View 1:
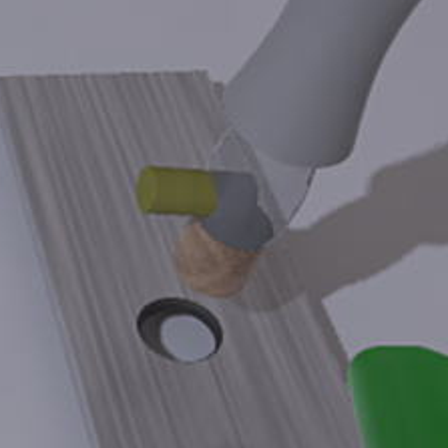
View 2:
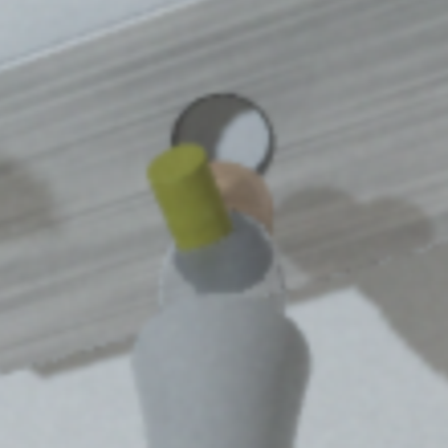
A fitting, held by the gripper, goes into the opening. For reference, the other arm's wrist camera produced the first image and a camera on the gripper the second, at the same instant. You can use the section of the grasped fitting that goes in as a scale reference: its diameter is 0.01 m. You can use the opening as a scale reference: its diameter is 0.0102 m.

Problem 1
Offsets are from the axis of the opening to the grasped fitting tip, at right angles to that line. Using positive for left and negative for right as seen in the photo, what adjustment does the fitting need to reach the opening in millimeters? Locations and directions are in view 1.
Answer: +1.4 mm
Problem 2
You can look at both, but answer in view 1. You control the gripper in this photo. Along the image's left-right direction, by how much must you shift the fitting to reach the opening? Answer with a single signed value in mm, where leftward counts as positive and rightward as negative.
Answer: +1.4 mm
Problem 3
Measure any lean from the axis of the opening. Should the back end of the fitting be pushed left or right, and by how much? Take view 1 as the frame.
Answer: Left, 9°
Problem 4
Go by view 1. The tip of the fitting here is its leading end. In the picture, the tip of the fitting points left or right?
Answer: left
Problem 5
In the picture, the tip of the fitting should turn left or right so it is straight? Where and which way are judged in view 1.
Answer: right
